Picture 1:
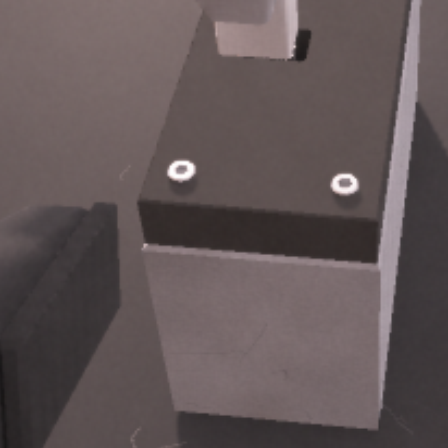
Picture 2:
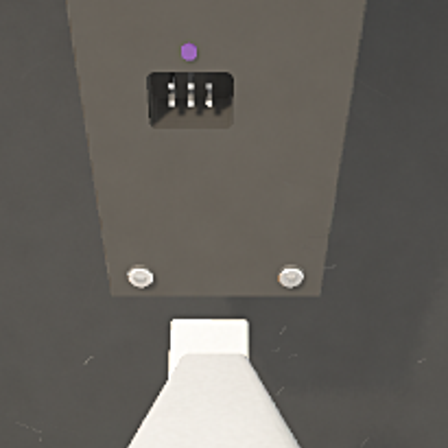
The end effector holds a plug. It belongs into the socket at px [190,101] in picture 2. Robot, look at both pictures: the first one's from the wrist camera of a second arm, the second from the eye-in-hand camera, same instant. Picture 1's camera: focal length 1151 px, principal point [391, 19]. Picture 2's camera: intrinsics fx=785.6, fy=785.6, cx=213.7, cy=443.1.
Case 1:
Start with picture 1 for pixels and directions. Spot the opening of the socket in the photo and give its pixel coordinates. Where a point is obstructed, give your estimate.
[276, 43]

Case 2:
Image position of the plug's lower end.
[258, 40]

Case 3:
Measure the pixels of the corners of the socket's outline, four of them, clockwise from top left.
[248, 25], [312, 29], [305, 61], [239, 57]

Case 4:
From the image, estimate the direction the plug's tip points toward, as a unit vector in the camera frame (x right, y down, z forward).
[0.00, 0.75, 0.66]

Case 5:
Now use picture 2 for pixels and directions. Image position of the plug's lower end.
[209, 335]

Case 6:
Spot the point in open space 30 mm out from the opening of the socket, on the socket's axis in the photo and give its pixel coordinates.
[186, 263]

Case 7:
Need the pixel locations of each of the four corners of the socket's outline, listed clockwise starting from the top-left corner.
[145, 72], [233, 72], [232, 129], [150, 129]

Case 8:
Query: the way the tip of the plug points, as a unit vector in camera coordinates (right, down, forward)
[0.01, -0.84, 0.54]

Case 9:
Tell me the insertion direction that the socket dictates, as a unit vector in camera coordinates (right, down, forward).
[0.00, -0.83, 0.55]

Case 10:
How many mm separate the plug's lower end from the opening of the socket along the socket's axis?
20.8 mm

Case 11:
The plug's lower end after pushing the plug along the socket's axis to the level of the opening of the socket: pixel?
[210, 234]

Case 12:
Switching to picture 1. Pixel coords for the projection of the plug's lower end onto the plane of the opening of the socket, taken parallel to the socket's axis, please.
[267, 140]

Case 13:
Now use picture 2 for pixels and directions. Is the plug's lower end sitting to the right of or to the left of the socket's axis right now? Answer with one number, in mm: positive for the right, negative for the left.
+3.1

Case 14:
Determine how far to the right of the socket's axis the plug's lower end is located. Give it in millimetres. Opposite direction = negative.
+3.1

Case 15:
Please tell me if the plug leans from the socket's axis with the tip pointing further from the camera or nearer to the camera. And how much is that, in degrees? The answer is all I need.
1 degree nearer

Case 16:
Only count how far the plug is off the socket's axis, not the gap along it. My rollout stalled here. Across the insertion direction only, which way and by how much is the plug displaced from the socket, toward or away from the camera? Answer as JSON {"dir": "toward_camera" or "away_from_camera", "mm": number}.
{"dir": "away_from_camera", "mm": 22.5}

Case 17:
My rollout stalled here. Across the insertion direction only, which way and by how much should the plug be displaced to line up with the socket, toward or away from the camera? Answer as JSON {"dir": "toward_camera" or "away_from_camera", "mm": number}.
{"dir": "toward_camera", "mm": 22.5}

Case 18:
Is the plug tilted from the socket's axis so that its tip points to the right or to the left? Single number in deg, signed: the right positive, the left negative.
+1
